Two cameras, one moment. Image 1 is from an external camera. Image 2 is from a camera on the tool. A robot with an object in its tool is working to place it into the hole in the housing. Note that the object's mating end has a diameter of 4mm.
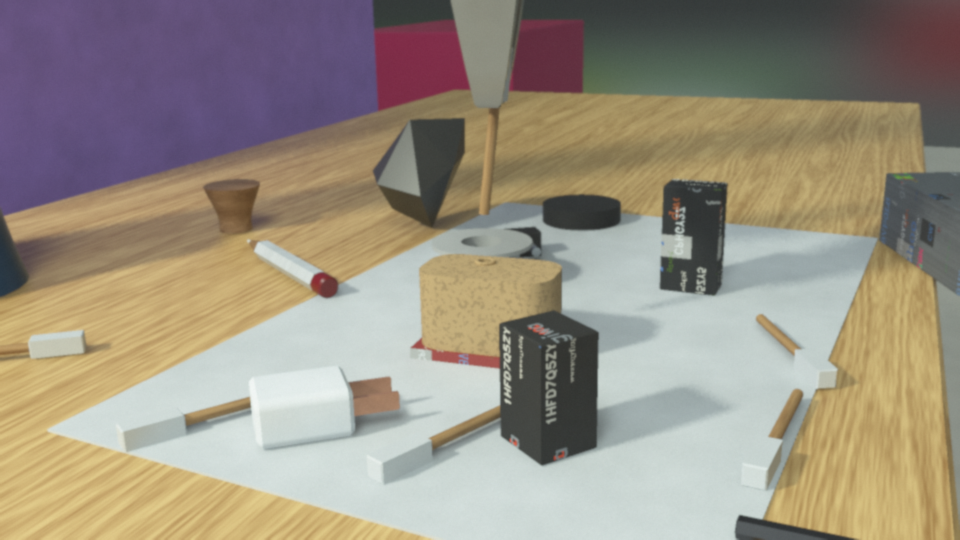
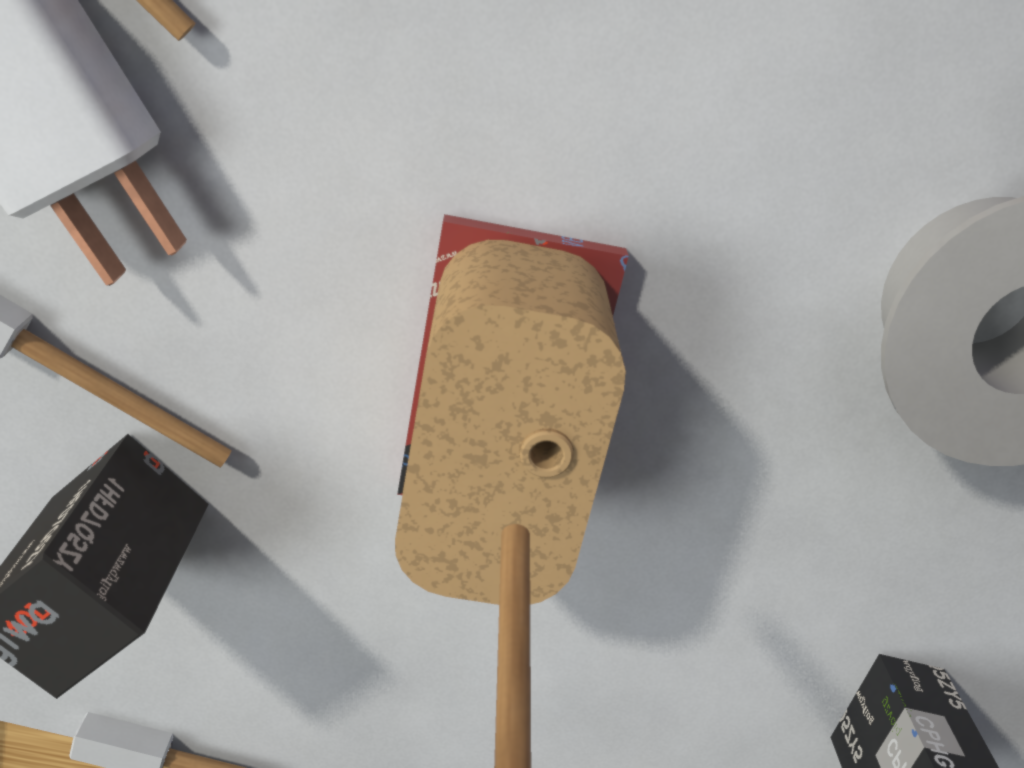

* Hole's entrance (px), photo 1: [485, 260]
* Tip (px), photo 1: [484, 213]
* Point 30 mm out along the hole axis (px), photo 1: [483, 186]
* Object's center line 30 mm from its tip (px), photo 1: [491, 137]
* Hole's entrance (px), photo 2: [546, 455]
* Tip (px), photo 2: [515, 534]
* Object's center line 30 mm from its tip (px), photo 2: [513, 713]
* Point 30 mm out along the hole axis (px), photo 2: [553, 574]
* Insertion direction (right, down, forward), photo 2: [0.00, -0.45, 0.89]
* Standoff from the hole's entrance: 20 mm
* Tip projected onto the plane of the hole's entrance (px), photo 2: [515, 459]
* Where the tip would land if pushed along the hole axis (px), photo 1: [485, 263]

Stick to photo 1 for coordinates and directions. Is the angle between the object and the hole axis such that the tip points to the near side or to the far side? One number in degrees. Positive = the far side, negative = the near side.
1.6

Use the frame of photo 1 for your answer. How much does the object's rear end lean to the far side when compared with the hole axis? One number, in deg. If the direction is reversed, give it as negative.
-1.6

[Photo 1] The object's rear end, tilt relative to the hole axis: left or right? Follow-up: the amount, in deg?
Right, 6.5°

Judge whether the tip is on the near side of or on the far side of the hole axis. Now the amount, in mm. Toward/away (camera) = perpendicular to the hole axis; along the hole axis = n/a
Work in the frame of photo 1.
Near side, 5 mm

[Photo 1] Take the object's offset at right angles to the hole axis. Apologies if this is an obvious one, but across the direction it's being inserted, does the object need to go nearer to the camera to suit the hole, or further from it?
further

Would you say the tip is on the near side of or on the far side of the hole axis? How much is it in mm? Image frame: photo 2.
Far side, 1 mm
